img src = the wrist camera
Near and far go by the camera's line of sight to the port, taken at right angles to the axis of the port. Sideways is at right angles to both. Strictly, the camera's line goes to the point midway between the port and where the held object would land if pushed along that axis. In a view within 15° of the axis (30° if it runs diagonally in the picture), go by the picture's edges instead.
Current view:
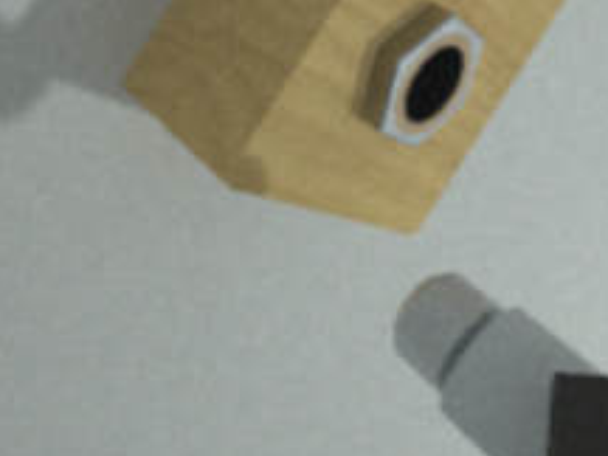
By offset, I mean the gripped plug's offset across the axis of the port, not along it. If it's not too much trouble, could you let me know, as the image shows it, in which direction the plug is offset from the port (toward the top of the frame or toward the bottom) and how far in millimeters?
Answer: Toward the bottom of the frame, 33 mm
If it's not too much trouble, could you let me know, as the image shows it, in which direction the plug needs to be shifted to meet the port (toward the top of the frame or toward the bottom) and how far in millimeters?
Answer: Toward the top of the frame, 33 mm
